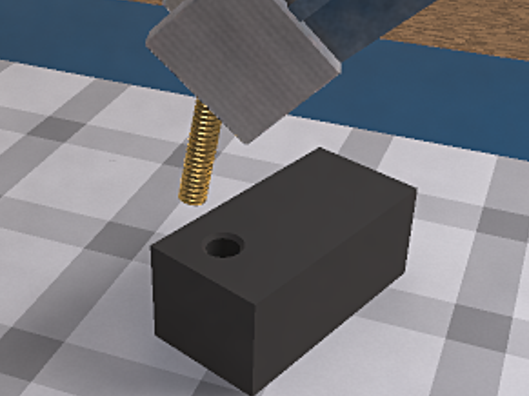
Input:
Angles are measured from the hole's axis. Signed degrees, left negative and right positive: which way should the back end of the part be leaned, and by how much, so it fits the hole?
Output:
-10°
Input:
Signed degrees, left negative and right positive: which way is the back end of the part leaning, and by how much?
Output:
+10°
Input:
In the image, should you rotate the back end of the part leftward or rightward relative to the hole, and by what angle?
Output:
Leftward, 10°
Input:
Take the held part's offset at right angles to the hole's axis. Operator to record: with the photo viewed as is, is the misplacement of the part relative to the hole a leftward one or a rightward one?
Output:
Leftward
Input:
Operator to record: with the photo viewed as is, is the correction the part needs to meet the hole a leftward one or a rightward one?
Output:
Rightward
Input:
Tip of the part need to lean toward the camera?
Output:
No
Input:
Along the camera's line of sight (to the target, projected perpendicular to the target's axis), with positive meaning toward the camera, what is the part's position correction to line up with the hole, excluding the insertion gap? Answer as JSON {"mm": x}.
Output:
{"mm": -3.9}
